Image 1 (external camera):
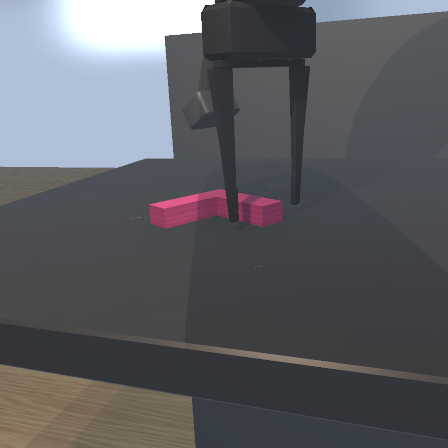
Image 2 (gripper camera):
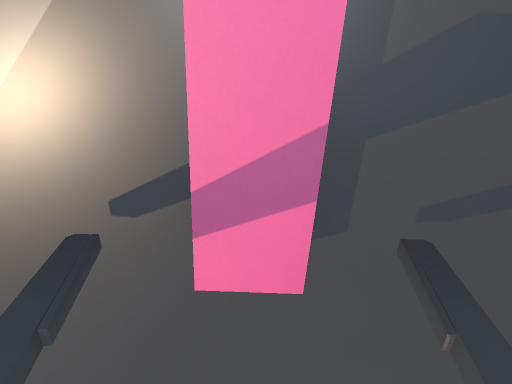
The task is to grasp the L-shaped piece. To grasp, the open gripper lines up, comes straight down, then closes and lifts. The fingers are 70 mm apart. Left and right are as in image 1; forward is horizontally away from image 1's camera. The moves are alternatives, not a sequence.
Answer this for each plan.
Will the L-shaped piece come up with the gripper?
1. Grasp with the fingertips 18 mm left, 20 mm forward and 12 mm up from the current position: No.
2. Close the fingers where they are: Yes.
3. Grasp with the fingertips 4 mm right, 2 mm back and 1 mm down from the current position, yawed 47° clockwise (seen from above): No.
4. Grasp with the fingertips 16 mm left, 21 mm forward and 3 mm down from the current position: Yes.
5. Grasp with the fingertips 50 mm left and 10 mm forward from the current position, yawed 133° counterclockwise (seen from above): No.
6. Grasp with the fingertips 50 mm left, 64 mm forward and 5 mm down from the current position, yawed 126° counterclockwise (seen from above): No.
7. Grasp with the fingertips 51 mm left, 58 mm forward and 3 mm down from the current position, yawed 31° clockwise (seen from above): No.
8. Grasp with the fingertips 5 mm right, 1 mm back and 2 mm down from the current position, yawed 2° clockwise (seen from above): Yes.
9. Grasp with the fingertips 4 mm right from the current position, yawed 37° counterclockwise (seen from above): No.
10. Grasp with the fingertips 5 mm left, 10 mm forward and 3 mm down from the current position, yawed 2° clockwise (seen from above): Yes.
